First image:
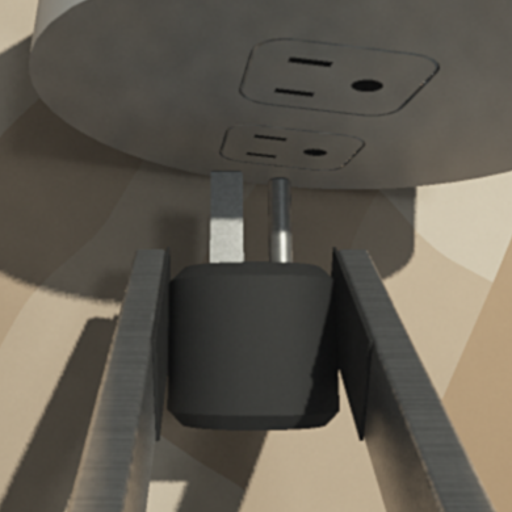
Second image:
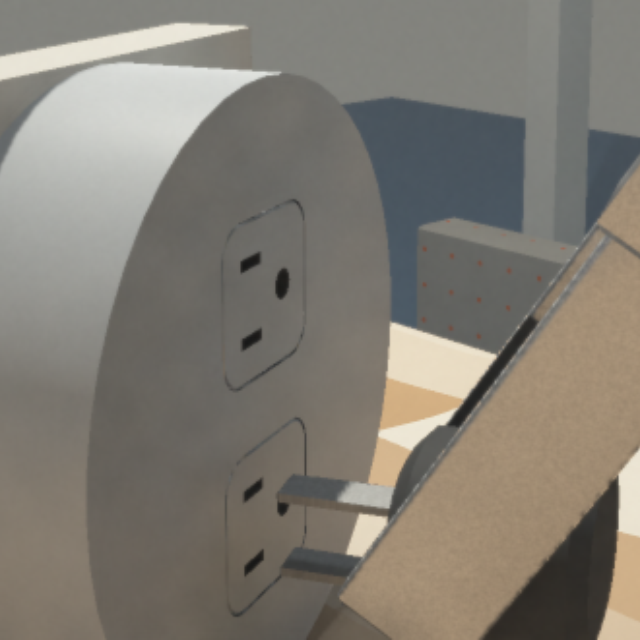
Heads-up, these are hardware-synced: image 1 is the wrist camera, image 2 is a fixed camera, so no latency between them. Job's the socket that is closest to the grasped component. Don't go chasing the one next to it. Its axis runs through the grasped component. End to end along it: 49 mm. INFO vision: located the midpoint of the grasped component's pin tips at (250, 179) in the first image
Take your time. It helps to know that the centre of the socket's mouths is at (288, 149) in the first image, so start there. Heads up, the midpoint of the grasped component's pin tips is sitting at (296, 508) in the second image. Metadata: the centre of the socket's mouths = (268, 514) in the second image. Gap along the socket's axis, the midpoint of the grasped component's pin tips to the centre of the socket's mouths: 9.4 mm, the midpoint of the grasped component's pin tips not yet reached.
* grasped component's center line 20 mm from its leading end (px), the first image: (251, 275)
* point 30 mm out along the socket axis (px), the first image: (279, 285)
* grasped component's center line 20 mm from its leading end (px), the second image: (418, 525)
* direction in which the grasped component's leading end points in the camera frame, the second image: [-0.95, -0.06, 0.30]
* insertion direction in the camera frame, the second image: [-0.92, -0.08, 0.38]
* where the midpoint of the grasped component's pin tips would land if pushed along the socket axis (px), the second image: (243, 498)
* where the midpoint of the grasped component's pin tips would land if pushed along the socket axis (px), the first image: (254, 136)
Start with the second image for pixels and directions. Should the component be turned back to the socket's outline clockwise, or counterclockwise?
clockwise
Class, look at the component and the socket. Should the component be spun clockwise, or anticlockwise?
clockwise
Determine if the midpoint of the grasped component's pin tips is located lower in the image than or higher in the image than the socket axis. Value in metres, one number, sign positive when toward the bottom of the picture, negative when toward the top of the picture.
-0.0017
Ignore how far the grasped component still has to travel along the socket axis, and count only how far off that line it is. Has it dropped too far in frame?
No
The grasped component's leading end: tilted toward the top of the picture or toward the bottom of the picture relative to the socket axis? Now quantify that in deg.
2° down
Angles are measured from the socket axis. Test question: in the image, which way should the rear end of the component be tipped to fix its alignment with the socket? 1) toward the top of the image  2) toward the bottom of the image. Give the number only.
2
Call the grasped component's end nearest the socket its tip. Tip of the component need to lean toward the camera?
No
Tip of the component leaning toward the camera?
Yes
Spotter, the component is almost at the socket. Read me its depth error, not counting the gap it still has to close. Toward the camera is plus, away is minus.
+10.5 mm
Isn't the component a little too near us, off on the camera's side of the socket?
Yes
